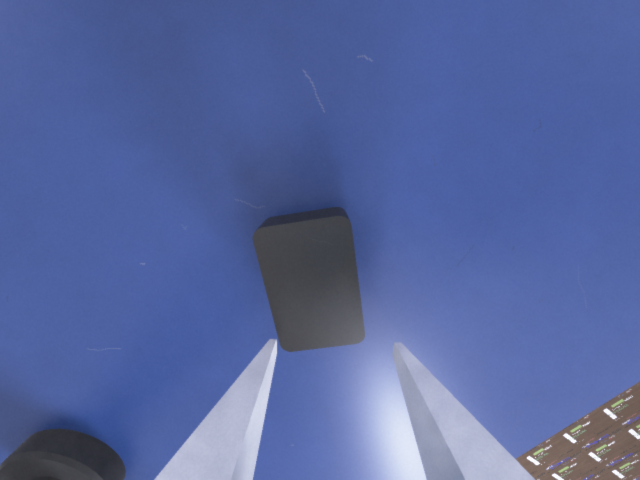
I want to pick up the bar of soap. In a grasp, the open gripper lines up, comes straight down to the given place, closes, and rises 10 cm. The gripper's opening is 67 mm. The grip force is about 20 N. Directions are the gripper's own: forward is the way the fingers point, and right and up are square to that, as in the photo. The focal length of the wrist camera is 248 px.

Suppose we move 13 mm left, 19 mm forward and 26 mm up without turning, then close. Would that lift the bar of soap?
Yes

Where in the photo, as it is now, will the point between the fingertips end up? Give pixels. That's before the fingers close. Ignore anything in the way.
(314, 288)

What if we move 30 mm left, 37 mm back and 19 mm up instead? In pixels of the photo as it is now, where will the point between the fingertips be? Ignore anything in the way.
(267, 372)

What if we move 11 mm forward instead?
(334, 333)

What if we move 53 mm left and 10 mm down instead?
(243, 357)

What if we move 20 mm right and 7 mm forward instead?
(367, 338)

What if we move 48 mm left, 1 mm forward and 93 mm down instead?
(260, 451)
